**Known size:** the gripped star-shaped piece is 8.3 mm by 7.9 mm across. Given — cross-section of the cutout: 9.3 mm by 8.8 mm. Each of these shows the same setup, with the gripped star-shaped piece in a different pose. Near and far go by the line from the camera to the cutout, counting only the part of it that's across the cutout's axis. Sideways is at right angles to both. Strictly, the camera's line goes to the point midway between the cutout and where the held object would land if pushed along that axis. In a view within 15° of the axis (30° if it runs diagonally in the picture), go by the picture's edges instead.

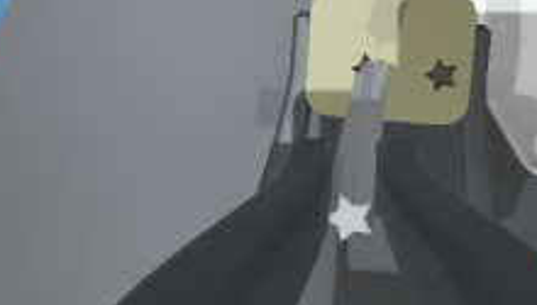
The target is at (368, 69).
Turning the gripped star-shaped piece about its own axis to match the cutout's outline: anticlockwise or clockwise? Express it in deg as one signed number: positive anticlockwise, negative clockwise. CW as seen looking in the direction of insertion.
-4.5
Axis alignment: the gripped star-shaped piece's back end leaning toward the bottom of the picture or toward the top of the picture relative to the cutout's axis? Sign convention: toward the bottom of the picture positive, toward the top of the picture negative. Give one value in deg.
11.2
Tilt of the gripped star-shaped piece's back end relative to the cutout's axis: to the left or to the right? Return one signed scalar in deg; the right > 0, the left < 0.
-1.5
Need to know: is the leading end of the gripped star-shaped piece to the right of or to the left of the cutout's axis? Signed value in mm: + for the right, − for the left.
1.6
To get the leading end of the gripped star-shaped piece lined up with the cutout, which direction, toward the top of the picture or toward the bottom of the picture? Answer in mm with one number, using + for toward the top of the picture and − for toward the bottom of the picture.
-0.4
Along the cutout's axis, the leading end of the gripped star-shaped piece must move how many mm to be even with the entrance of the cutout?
Can't tell exactly from nearly end-on: roughly 6 to 29 mm. A side view would settle it.

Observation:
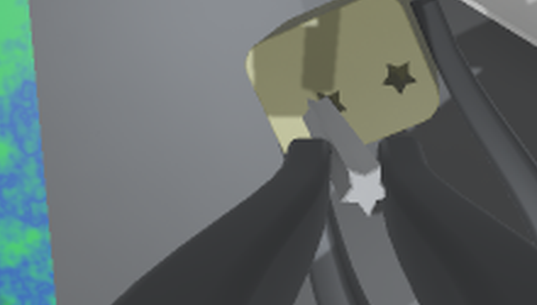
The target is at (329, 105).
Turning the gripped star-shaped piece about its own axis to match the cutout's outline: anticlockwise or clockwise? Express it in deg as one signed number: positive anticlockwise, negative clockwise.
0.9
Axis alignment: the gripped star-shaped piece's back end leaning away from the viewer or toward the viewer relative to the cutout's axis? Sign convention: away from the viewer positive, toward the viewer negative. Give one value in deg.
-10.8
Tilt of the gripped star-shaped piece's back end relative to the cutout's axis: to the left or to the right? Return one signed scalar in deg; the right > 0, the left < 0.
9.2
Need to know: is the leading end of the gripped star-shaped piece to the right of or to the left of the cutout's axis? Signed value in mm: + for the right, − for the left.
-2.0
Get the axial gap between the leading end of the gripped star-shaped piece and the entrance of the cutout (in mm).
7.8 mm

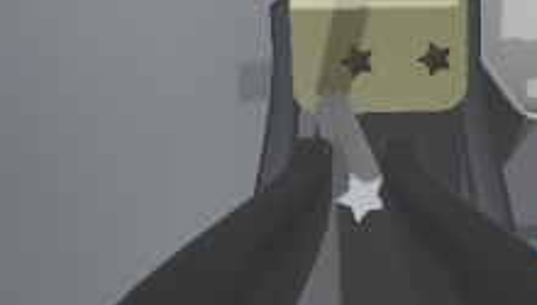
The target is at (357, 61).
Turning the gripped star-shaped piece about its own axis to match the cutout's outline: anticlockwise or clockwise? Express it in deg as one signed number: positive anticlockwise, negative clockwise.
-5.7
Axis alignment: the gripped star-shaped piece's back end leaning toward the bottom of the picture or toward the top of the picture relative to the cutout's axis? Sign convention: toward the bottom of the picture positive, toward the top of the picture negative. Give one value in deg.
-2.2
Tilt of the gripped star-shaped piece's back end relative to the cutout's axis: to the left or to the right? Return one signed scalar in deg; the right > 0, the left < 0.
4.9
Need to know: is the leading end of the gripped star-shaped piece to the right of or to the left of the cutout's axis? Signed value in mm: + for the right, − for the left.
-6.7
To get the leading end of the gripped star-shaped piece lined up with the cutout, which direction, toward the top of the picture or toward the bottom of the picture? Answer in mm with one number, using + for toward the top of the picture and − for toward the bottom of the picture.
9.9
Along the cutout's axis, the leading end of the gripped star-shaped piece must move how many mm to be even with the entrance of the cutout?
Can't tell exactly from nearly end-on: roughly 0 to 15 mm. A side view would settle it.
